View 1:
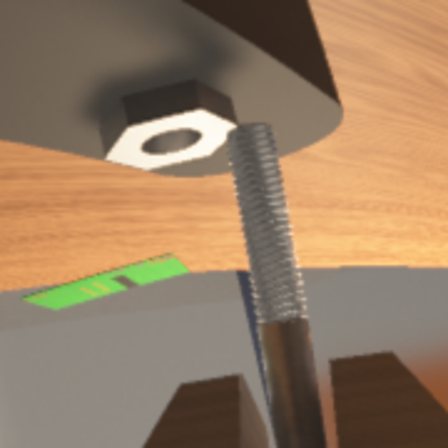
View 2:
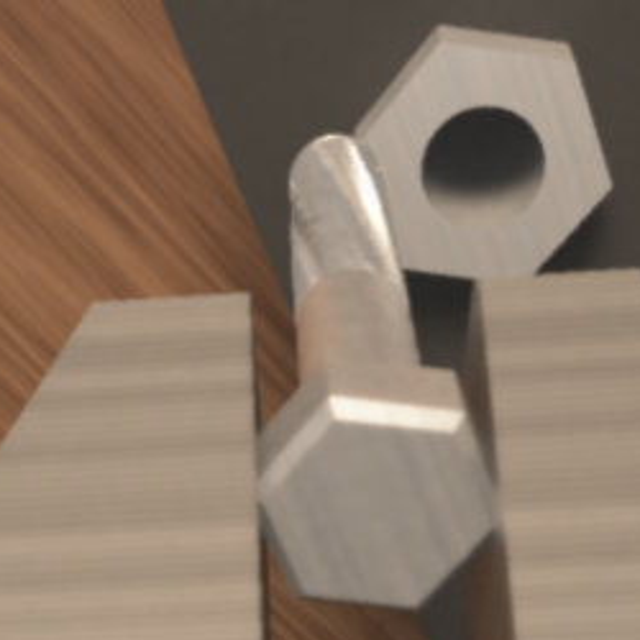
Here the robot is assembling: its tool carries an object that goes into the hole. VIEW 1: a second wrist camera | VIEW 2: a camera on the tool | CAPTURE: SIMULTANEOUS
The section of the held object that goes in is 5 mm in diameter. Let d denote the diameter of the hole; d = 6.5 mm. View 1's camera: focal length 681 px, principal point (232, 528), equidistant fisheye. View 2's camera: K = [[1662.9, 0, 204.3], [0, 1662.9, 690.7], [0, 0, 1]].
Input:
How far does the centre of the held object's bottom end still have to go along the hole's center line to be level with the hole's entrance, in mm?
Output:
1 mm

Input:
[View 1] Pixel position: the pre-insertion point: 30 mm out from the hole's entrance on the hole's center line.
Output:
(238, 431)

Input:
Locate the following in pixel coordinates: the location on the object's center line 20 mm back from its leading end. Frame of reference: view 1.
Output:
(283, 326)

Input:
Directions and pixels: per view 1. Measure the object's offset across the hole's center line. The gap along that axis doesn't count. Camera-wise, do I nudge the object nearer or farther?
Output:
farther

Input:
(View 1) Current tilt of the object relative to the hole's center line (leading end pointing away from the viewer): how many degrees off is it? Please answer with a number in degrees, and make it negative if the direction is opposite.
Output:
-1

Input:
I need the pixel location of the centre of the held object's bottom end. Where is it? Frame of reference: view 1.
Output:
(249, 131)

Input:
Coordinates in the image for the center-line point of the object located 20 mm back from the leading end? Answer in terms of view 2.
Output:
(353, 324)

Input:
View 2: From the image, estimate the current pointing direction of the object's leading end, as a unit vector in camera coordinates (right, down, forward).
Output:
[0.03, -0.56, 0.83]

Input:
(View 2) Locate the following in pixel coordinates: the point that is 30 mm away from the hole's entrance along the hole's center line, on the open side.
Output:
(520, 410)

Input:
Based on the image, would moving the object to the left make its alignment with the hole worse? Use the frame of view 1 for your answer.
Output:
No

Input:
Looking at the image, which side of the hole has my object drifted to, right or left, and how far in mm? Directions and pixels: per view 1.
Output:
Right, 8 mm

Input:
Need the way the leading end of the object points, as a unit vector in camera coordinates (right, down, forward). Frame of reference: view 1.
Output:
[-0.16, -0.97, -0.19]

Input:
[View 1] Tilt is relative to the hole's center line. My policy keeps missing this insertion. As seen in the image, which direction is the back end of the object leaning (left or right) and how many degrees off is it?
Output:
Left, 4 degrees

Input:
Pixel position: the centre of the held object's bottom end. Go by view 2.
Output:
(335, 180)

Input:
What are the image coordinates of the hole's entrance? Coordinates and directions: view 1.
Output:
(171, 141)

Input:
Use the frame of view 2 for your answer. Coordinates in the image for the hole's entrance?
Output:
(482, 168)

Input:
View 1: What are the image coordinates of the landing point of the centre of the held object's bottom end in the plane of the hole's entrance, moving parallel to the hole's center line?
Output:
(246, 120)

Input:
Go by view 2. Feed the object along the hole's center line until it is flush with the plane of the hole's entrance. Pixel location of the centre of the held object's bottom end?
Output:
(335, 173)

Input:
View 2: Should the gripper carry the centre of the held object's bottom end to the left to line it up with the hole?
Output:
no
